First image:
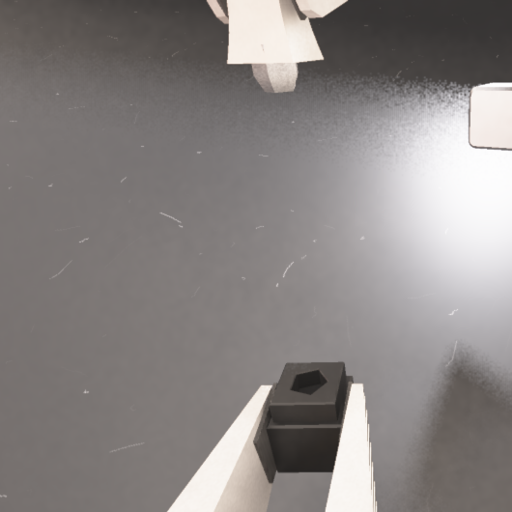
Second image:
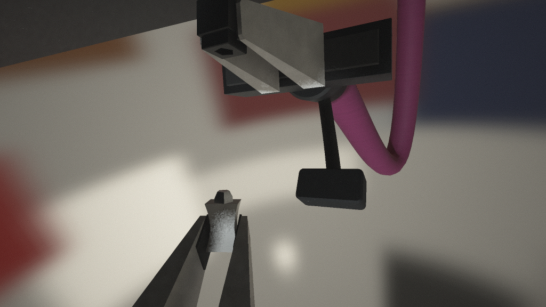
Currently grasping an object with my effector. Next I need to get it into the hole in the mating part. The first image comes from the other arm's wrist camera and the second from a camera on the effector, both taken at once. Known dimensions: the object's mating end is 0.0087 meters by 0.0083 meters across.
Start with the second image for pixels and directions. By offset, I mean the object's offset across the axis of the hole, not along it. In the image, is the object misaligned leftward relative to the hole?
Yes

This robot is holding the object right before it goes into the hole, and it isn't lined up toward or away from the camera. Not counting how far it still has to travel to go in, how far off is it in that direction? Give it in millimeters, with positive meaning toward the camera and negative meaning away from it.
+6.8 mm
